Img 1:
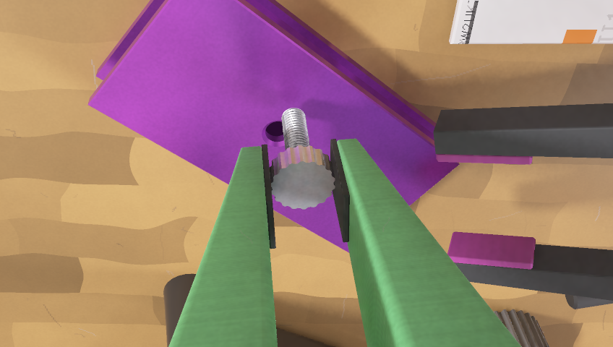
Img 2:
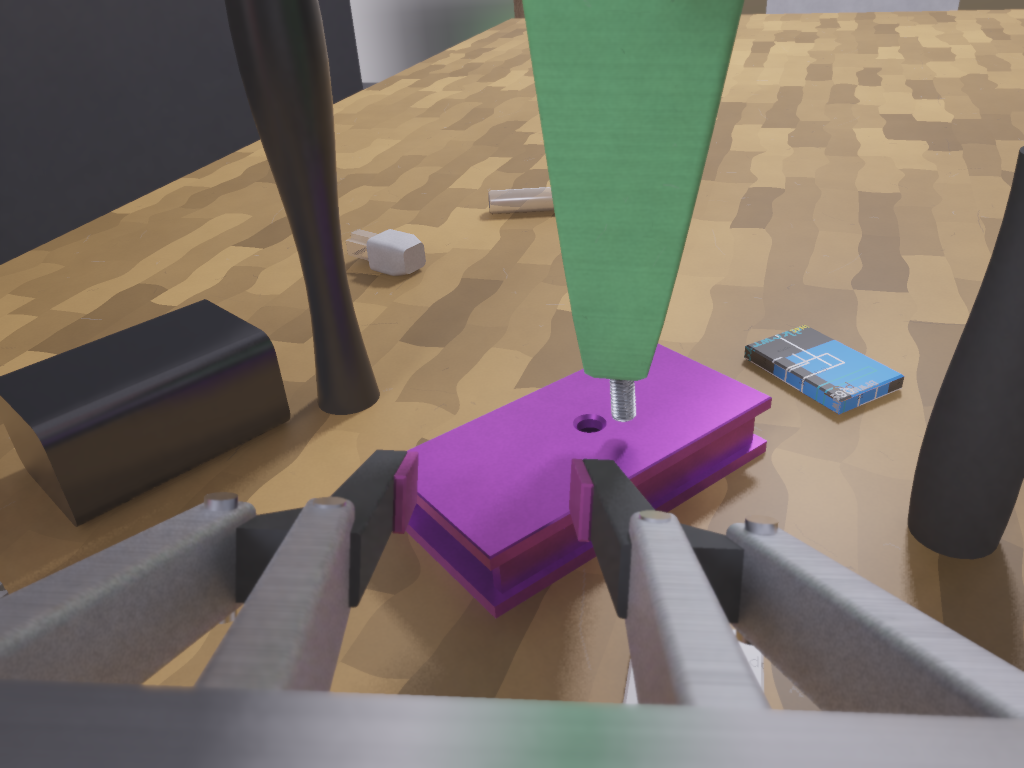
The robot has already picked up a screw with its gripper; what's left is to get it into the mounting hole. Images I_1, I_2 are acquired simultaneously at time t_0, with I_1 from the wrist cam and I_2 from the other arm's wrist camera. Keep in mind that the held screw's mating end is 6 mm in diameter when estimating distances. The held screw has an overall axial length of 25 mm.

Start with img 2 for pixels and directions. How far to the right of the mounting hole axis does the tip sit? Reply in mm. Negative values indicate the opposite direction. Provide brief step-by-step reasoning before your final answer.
Tip at (623, 415), mounting hole at (589, 423)
Gap along the axis ≈ 5.2 mm
Pushed straight in, it lands at (623, 433)
Its miss has a component of 33.7 px to the right
Scale that way ≈ 4.03 px/mm
Offset = 33.7 / 4.03 = 8.4 mm
Final answer: 8.4
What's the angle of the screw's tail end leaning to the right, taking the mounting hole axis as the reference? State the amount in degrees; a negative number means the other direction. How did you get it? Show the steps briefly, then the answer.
Tip at (623, 415)
10 mm back along its center line: (622, 380)
If it were straight, that would be at (623, 380)
The difference has a component of 1.8 px to the left
At about 4.25 px/mm, that's 1.8 / 4.25 = 0.4 mm
Its tail end leans asin(0.4 / 10) = 2° that way, so its tip points to the right
Final answer: -2
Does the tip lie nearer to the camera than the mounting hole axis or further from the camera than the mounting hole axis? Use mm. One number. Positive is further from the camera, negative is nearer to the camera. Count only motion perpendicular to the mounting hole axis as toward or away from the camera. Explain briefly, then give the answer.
Img 2: tip at (623, 415), mounting hole at (589, 423)
Img 1: tip at (293, 116), mounting hole at (278, 133)
Let g be the gap along the axis, d the offset away from img 2's camera, and s the offset to the right in img 2
s ≈ 8.4 mm
In img 2 it looks 1.7 mm out along the axis: 0.83 g + 0.56 d - 0.01 s = 1.7
In img 1 it looks 4.2 mm across the axis (right is positive): -1.0 d - 0.04 s = 4.2
Solving: g = 5.2 mm, d = -4.5 mm
Final answer: -4.5
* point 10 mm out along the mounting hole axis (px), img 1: (280, 157)
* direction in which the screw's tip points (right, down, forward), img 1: [-0.10, -0.66, 0.74]
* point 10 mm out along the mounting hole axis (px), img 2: (589, 389)
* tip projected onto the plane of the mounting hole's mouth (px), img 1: (291, 104)
